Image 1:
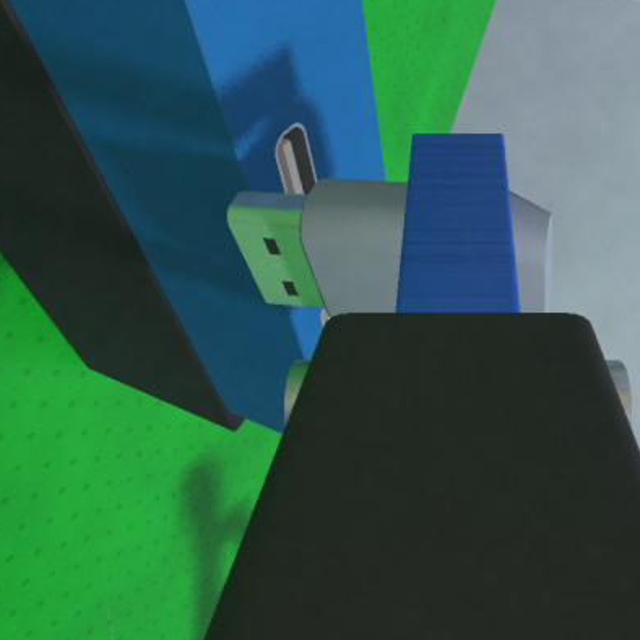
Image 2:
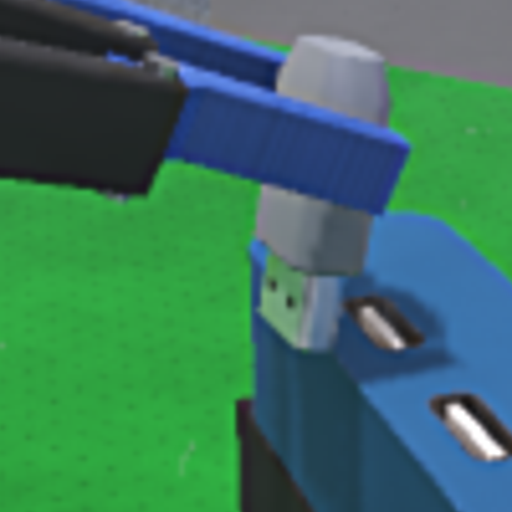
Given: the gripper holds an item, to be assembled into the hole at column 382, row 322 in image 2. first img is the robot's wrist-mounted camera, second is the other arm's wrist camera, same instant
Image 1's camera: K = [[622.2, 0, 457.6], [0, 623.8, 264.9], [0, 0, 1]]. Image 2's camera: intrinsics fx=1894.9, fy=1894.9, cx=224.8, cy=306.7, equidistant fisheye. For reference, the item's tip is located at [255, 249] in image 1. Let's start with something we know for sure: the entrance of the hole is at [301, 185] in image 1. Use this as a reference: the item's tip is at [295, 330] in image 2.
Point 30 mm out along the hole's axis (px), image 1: [475, 233]
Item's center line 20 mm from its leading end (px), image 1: [386, 260]
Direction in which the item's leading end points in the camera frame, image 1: [-0.97, -0.08, 0.21]
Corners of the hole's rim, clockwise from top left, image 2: [340, 301], [381, 295], [426, 344], [383, 350]
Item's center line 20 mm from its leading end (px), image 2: [316, 199]
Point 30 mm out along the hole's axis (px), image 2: [381, 131]
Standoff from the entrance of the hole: 1.3 mm
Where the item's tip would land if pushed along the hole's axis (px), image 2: [295, 338]
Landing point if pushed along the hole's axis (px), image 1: [248, 247]
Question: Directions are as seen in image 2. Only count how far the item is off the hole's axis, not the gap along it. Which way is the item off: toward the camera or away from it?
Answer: Toward the camera, 5.6 mm.
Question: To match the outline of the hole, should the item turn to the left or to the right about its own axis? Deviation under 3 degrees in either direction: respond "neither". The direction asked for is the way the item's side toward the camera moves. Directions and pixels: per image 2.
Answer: neither
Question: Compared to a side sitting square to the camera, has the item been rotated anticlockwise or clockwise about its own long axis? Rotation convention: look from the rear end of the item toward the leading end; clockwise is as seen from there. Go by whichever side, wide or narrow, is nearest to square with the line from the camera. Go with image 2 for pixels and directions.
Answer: Anticlockwise
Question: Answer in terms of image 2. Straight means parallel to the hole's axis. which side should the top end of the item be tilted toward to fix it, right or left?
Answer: left
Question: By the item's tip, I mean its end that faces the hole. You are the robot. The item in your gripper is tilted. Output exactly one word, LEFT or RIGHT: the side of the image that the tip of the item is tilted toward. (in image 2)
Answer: LEFT
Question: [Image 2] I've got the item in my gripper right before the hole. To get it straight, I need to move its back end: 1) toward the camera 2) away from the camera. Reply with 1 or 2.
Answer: 1
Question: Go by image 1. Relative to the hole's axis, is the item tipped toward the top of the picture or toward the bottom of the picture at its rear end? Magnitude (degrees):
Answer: 12 degrees up
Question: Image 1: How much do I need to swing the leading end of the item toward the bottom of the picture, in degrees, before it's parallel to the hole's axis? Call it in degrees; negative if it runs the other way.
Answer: -12
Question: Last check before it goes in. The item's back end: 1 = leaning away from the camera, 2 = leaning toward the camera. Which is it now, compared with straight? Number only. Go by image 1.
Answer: 1
